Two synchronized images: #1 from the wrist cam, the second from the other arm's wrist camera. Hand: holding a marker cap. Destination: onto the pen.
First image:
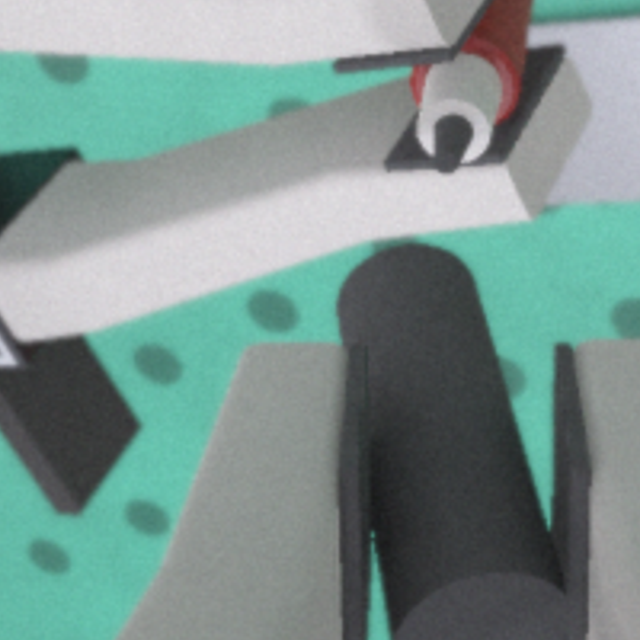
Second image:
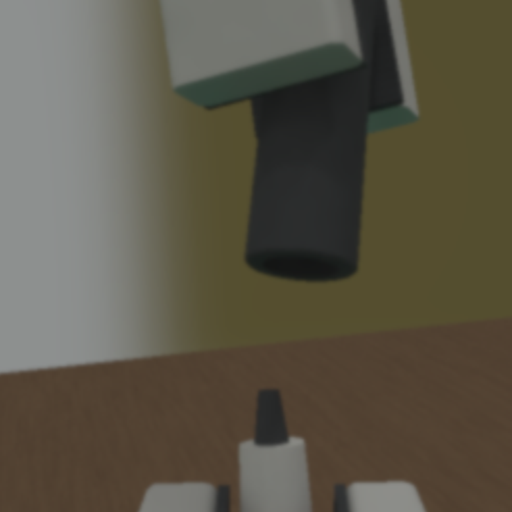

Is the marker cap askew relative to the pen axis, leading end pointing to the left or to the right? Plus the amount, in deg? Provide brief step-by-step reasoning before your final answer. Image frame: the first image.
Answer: Leading end at (406, 298)
30 mm back along its center line: (475, 600)
If it were straight, that would be at (337, 587)
The difference has a component of 138.3 px to the right
At about 15.39 px/mm, that's 138.3 / 15.39 = 9.0 mm
Its back end leans asin(9.0 / 30) = 17° that way, so its leading end points to the left
Answer: 17 degrees left
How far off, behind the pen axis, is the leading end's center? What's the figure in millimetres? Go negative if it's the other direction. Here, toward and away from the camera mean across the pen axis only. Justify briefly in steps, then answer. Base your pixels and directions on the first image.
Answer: The first image: leading end at (406, 298), pen at (446, 163)
The second image: leading end at (300, 267), pen at (268, 390)
Let g be the gap along the axis, d the offset away from the first image's camera, and s the offset to the right in the first image
s ≈ -0.6 mm
In the first image it looks 11.5 mm out along the axis: 0.55 g + 0.84 d = 11.5
In the second image it looks 12.2 mm out along the axis: 0.99 g - 0.07 d + 0.1 s = 12.2
Solving: g = 12.8 mm, d = 5.3 mm
Answer: 5.3
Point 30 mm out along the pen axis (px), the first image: (393, 391)
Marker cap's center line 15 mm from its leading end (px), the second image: (312, 135)
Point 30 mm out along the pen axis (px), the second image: (251, 111)
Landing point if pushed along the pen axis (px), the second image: (308, 391)
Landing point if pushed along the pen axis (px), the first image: (427, 211)
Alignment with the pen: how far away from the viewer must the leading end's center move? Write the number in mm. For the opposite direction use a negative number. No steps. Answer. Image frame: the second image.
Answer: 3.5
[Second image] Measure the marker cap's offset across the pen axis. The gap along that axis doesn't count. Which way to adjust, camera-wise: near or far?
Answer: Far.
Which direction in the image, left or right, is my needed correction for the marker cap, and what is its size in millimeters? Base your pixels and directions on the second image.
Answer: Left, 4.2 mm
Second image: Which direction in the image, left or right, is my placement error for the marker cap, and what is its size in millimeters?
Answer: Right, 4.2 mm
